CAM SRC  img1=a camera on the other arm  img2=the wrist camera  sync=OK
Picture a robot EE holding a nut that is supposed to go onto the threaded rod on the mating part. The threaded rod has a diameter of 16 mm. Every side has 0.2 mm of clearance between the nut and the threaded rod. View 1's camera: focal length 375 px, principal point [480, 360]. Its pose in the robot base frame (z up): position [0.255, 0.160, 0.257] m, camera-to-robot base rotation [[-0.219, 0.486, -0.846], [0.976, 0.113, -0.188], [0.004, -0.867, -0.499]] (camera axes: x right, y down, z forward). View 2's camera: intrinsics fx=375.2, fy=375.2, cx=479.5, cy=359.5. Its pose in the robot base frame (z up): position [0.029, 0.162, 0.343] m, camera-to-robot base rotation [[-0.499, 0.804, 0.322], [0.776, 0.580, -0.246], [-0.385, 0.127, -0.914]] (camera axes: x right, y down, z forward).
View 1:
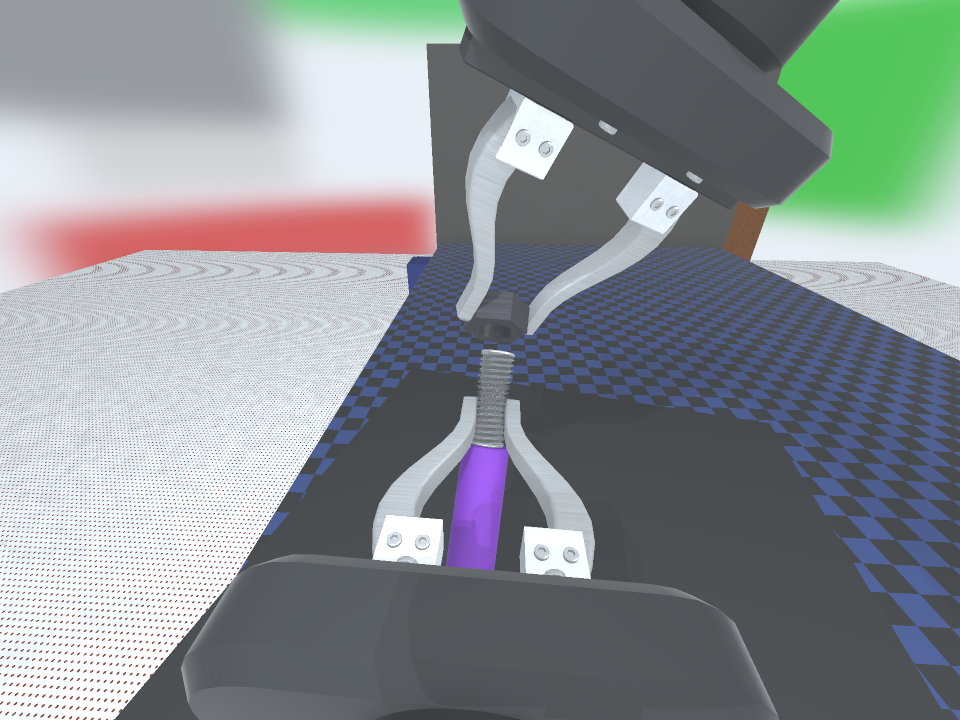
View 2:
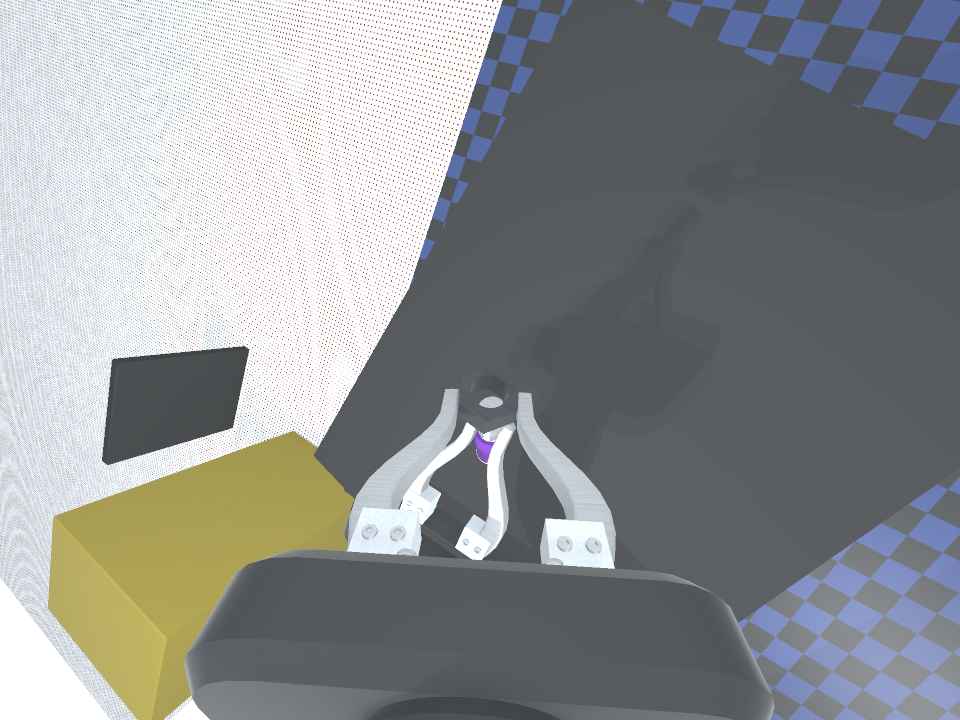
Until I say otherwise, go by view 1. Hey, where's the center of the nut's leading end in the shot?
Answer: [494, 331]
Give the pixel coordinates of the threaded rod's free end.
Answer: [498, 352]
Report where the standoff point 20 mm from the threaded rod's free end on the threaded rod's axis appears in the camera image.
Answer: [503, 310]
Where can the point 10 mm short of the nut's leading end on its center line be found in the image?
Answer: [497, 311]
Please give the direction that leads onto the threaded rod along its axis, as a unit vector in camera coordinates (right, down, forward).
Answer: [-0.13, 0.99, -0.10]
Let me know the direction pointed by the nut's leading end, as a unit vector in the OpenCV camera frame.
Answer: [-0.13, 0.94, -0.33]
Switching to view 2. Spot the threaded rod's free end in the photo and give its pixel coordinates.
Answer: [492, 411]
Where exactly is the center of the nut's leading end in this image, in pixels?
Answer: [486, 405]
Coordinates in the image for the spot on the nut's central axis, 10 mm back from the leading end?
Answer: [488, 395]
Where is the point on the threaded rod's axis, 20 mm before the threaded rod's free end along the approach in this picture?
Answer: [493, 399]
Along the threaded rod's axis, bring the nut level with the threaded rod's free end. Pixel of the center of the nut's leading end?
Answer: [486, 410]
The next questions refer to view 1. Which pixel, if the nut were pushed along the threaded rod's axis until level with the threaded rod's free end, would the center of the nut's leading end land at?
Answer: [491, 351]
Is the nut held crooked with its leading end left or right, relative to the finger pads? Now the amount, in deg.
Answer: 5.3 degrees left
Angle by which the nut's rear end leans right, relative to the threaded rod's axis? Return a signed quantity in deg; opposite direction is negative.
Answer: -0.4
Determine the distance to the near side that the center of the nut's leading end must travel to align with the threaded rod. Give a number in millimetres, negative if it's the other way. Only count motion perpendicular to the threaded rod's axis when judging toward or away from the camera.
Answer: -1.1
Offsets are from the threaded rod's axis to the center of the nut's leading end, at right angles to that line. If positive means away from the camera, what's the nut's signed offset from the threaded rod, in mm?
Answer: -1.1 mm
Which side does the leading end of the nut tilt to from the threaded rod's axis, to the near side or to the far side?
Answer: Near side
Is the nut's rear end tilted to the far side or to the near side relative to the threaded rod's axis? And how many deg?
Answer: 13.2 degrees to the far side
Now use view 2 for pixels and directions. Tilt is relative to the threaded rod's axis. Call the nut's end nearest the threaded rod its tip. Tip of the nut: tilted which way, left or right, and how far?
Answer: 6.3° to the left
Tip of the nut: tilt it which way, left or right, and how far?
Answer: 6.3° to the right
